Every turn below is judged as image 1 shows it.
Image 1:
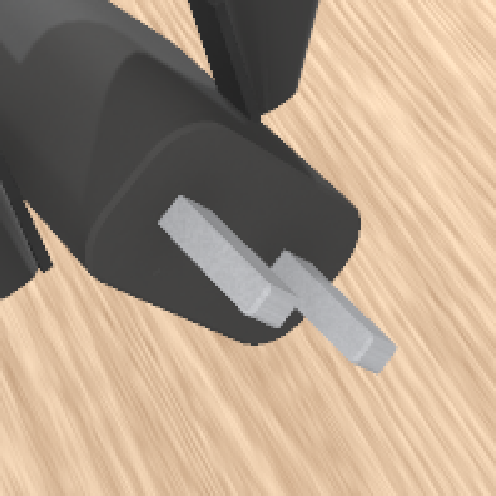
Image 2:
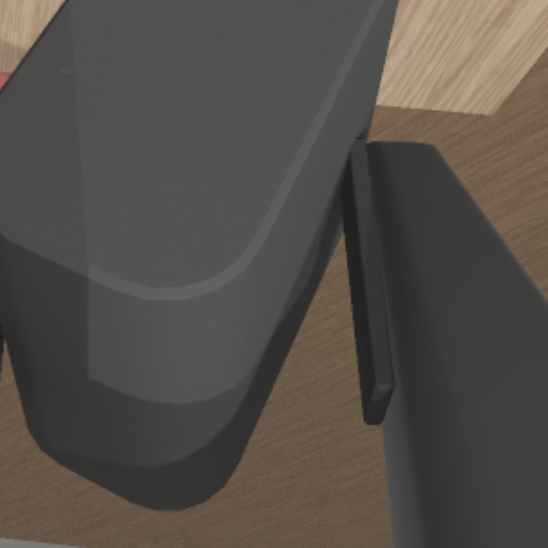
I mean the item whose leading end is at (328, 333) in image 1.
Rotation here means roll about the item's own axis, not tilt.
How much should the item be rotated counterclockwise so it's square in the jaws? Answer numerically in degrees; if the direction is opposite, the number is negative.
-27
